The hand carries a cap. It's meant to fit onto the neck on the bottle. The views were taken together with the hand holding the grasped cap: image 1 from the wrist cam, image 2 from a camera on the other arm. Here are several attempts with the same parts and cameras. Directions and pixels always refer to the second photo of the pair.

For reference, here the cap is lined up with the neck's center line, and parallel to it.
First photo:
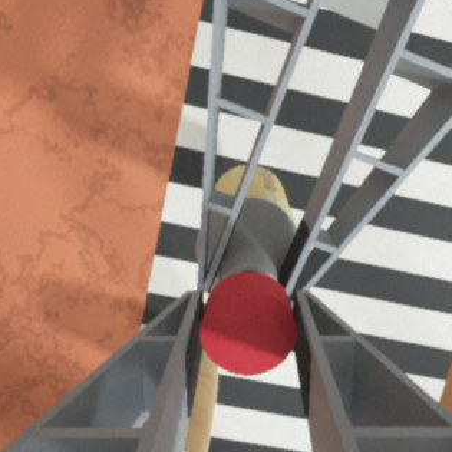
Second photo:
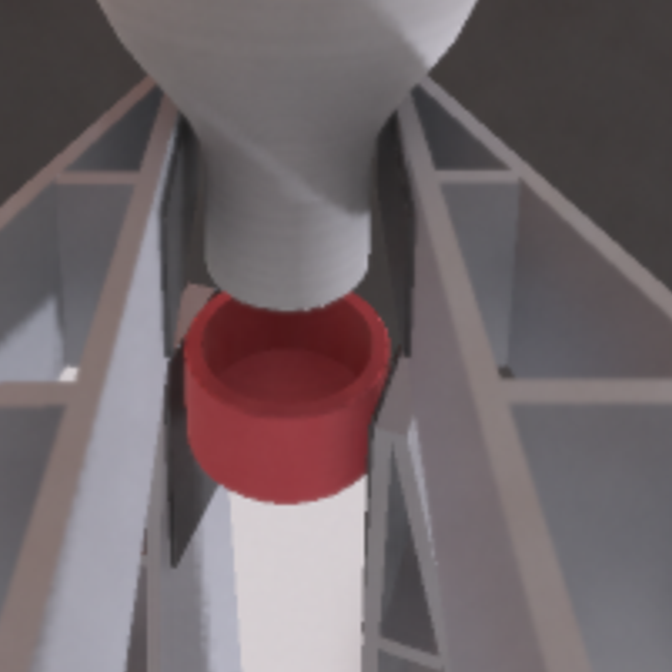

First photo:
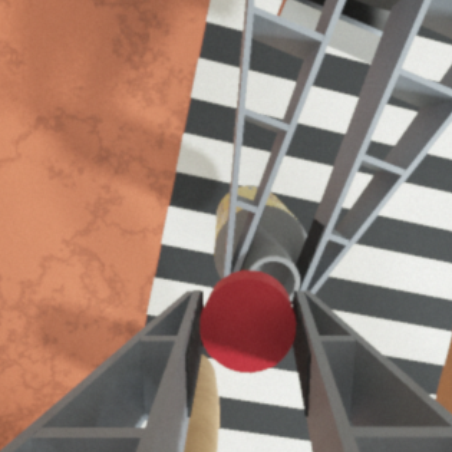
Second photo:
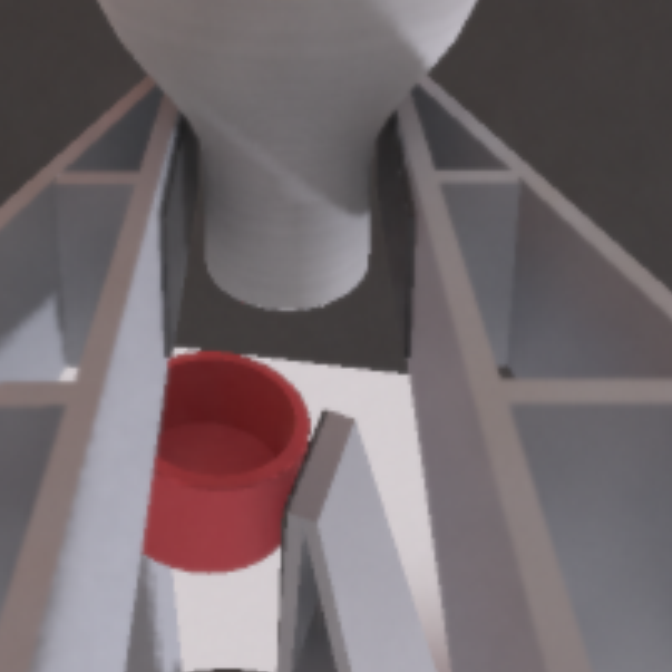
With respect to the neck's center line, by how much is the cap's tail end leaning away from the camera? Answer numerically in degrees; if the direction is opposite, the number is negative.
-4

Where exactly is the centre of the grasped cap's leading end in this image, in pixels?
(215, 413)

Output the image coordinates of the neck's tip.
(287, 258)

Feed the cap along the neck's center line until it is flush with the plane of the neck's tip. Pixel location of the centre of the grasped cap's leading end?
(211, 240)

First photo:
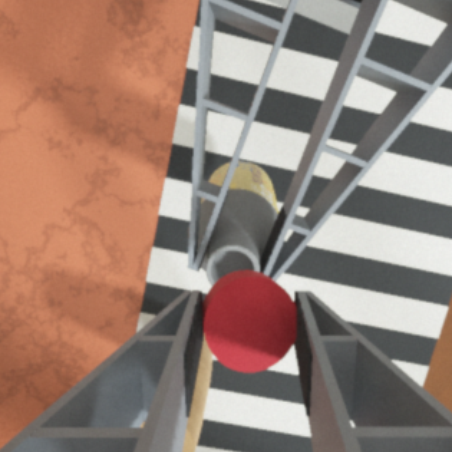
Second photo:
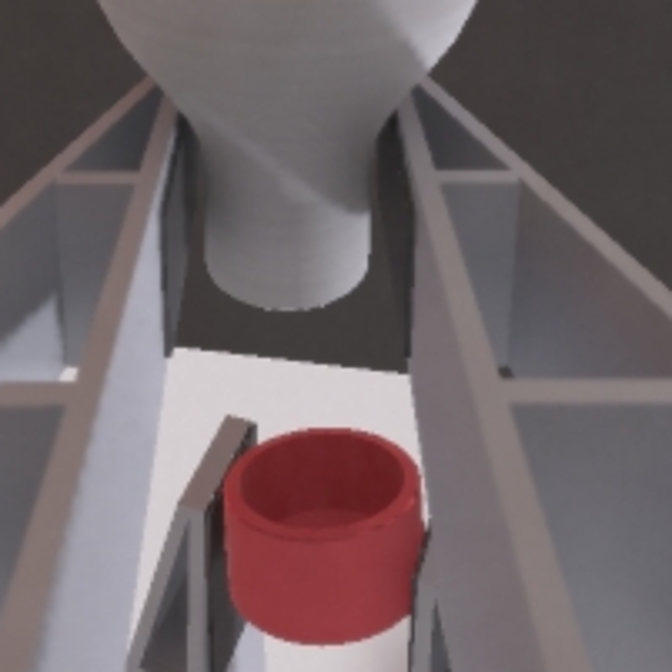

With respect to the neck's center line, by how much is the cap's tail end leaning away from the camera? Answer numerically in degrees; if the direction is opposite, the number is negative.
-17

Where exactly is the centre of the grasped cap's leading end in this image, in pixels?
(321, 477)

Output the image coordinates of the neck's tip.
(287, 258)

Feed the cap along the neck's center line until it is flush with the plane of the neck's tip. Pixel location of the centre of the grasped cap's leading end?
(324, 267)
